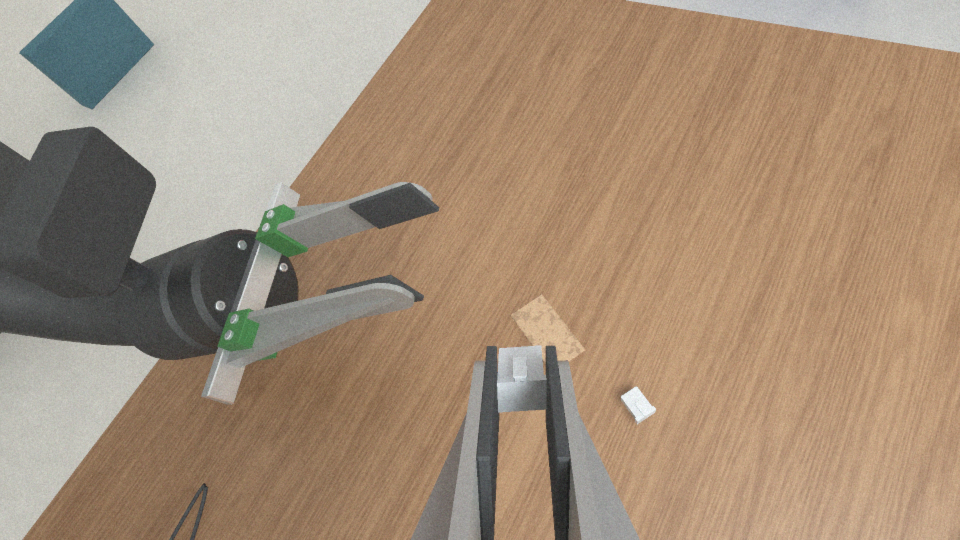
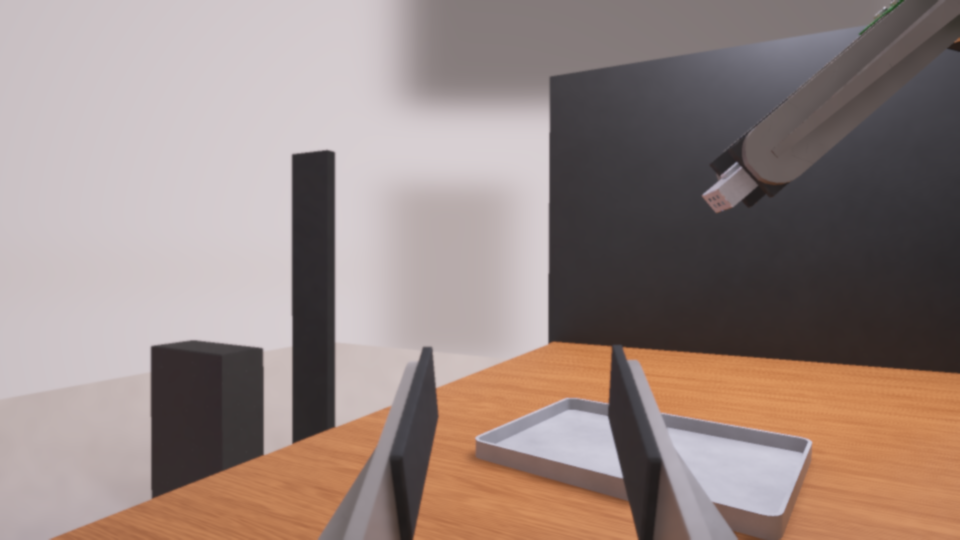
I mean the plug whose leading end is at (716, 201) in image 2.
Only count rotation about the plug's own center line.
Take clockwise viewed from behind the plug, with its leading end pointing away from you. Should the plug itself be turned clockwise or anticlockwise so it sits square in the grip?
Clockwise
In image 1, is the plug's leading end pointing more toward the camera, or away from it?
Away
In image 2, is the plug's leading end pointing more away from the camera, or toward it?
Toward
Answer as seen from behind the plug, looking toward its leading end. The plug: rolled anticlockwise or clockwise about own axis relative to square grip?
Anticlockwise
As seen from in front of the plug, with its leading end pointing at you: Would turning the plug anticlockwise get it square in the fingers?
Yes
